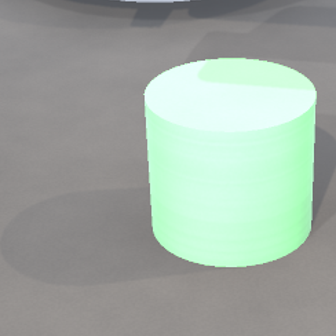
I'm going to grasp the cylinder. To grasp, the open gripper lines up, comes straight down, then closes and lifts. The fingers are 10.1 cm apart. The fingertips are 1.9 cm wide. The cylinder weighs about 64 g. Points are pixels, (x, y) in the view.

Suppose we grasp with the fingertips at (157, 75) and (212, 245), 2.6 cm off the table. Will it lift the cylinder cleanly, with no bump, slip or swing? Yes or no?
Yes
